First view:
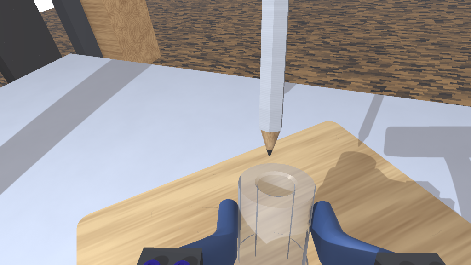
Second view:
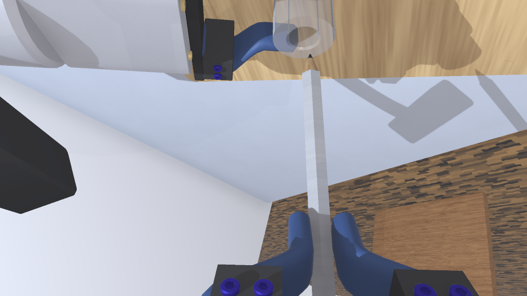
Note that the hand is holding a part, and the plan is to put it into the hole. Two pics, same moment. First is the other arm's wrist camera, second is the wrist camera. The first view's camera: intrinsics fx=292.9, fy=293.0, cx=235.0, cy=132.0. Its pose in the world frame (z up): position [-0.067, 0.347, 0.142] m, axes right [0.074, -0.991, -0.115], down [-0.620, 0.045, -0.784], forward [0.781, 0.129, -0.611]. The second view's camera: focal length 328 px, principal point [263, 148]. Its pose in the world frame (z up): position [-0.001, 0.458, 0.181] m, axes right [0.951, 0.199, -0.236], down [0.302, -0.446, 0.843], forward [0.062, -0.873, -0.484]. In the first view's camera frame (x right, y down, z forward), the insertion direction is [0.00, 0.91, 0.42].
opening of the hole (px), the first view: [276, 182]
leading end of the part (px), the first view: [269, 154]
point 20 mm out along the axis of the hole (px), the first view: [279, 137]
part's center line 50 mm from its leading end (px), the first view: [275, 14]
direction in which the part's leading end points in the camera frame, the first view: [0.01, 0.91, 0.40]
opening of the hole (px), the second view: [303, 39]
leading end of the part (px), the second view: [310, 54]
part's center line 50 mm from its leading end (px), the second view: [315, 155]
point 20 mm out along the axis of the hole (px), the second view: [304, 73]
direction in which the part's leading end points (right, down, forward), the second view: [0.01, -0.93, 0.38]
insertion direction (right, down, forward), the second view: [0.03, -0.93, 0.37]
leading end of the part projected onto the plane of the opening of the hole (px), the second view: [309, 35]
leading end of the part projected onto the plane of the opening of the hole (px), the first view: [268, 179]
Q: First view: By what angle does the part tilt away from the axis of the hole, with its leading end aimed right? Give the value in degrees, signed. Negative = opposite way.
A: 1
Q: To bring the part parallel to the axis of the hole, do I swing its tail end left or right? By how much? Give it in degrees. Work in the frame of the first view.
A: right, 1°
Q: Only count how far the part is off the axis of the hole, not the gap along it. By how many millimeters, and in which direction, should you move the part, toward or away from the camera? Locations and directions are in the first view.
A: 1.7 mm toward the camera
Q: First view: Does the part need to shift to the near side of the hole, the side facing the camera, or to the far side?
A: near
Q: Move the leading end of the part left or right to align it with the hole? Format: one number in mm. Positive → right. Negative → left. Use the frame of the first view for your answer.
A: 3.3
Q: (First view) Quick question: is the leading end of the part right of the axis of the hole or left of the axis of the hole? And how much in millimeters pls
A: left, 3.3 mm
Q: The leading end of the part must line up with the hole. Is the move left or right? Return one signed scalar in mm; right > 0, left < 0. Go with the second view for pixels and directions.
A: -2.8
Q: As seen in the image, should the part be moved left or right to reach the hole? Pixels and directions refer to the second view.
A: Left
